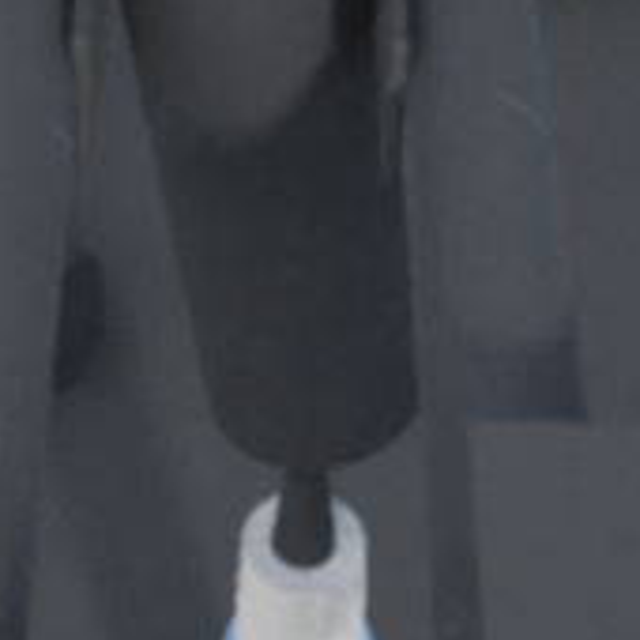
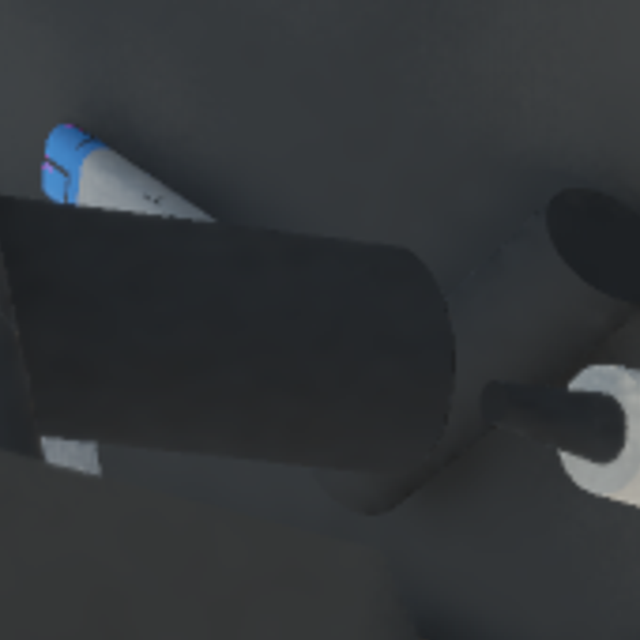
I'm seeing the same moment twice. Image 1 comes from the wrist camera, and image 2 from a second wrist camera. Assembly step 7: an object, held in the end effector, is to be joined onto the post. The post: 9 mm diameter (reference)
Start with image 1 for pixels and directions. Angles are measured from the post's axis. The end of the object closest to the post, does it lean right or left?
It leans right.
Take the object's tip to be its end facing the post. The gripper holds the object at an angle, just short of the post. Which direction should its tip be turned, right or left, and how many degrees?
Left, 8 degrees
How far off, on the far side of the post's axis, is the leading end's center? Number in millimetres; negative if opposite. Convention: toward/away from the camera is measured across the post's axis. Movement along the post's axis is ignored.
1.3
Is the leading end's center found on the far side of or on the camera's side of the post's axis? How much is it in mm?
far side, 1.3 mm
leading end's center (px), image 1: [317, 382]
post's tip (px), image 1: [306, 466]
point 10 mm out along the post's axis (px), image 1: [311, 366]
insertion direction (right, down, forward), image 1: [-0.01, 0.77, 0.64]
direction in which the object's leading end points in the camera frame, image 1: [0.13, 0.76, 0.63]
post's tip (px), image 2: [493, 402]
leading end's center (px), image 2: [394, 359]
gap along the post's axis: 6.8 mm
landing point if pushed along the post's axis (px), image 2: [488, 382]
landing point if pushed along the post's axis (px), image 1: [314, 450]
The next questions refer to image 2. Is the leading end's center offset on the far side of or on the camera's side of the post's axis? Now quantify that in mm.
far side, 0.7 mm
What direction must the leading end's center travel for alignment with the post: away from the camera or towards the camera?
towards
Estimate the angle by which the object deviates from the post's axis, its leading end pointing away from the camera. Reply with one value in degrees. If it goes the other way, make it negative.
-5
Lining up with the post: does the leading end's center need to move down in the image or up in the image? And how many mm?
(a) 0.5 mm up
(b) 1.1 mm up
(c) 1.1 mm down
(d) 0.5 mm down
c
